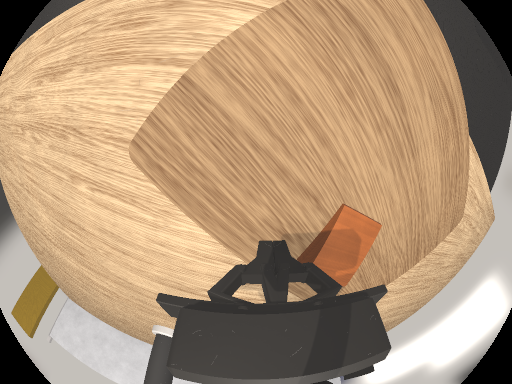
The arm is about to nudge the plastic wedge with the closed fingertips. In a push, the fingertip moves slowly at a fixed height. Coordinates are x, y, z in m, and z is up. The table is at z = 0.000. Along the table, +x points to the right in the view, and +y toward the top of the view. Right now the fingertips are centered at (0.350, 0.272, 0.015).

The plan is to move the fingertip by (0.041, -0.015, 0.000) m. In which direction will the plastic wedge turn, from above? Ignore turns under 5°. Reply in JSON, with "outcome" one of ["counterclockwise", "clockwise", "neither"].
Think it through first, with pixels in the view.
The push goes from (271, 245) to (320, 256).
In the view, it goes mostly right.
The center of mass is at (338, 254). Projected to the push's height, it's at (340, 259).
The push's line passes through the center of mass.
Pushing right, through the center of mass, slides it with almost no turn.
Answer: {"outcome": "neither"}

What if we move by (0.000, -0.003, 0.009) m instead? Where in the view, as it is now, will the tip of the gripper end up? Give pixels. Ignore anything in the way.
(272, 257)

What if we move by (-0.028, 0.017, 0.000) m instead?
(231, 227)
